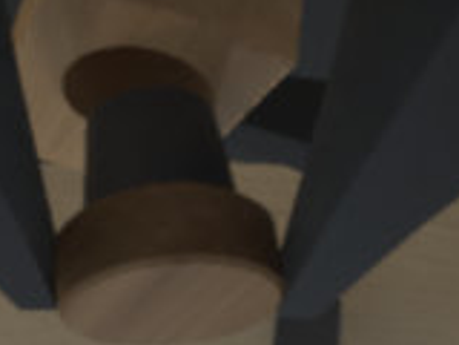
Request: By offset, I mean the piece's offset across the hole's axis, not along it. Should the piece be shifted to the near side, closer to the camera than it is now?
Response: Yes
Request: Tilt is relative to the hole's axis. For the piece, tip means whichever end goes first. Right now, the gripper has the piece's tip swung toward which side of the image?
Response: Left
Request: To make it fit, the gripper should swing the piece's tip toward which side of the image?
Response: Right
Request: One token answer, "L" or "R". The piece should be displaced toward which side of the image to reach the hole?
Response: L
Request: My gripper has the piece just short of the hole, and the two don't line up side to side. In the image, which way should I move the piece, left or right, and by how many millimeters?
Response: Left, 3 mm
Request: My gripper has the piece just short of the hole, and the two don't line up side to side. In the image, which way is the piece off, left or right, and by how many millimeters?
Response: Right, 3 mm
